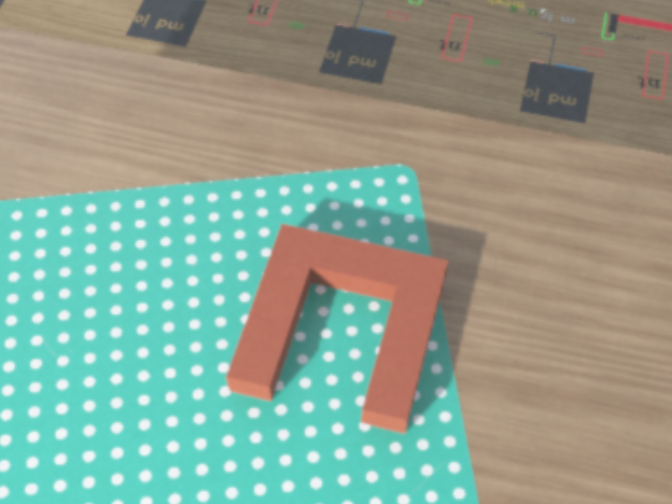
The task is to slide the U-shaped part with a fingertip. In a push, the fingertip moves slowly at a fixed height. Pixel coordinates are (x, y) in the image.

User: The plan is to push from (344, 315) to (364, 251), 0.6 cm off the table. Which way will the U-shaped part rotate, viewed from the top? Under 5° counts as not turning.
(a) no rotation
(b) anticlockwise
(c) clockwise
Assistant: a
